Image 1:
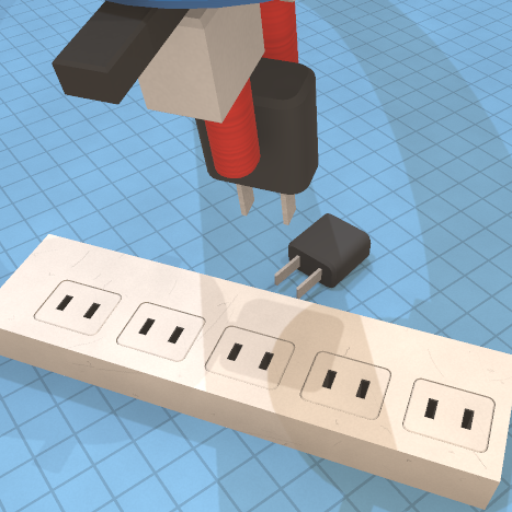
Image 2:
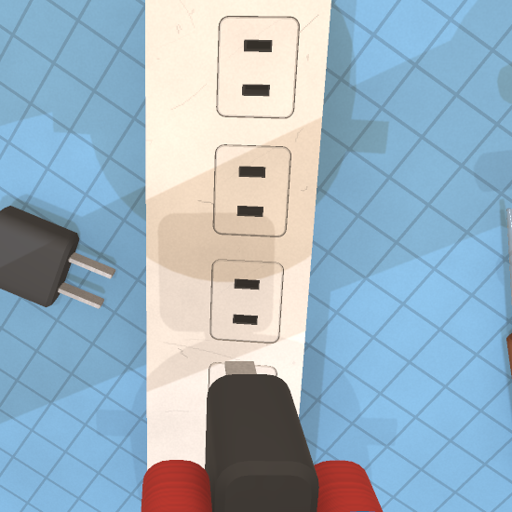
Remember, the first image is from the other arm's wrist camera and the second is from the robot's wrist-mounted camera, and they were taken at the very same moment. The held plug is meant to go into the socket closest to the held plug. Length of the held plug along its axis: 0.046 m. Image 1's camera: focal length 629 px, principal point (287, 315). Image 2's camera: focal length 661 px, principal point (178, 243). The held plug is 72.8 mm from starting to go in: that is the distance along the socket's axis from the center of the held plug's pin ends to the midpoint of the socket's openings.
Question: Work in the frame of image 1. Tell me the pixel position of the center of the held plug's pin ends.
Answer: (268, 212)
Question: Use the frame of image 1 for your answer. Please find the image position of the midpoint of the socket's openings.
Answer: (250, 356)
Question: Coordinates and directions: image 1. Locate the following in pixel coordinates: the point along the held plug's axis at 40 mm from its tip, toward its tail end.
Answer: (253, 95)
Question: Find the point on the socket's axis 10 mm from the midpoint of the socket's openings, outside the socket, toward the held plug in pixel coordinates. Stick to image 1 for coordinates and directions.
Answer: (248, 339)
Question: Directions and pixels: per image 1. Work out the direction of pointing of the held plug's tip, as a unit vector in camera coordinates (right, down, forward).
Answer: [0.07, 0.55, 0.83]
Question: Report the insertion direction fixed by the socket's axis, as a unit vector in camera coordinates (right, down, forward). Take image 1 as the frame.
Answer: [0.01, 0.65, 0.76]
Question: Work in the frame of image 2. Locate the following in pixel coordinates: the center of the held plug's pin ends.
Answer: (238, 388)
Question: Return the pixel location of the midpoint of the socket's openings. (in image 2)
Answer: (246, 302)
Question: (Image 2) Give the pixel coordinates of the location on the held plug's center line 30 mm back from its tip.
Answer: (253, 476)
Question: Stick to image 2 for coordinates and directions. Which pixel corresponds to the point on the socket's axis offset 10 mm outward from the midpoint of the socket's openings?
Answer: (245, 314)
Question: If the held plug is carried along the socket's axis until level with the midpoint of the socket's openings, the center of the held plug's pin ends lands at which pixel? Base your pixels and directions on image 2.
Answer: (247, 274)
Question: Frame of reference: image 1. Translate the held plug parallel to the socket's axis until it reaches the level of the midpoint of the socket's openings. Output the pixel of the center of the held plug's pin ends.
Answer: (275, 363)
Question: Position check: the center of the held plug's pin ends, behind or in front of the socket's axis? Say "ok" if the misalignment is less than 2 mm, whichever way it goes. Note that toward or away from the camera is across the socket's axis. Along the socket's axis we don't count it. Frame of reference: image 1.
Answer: in front
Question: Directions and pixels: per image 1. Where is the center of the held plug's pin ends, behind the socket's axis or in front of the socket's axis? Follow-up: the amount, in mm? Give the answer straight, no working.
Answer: in front, 4 mm
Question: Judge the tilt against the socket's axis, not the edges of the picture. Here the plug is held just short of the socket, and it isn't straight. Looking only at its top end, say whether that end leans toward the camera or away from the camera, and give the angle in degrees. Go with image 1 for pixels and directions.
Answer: Toward the camera, 7°
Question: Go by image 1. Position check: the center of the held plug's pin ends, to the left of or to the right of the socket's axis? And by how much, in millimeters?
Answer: right, 9 mm
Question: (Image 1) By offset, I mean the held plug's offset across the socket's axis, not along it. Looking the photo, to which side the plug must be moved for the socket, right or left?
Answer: Left
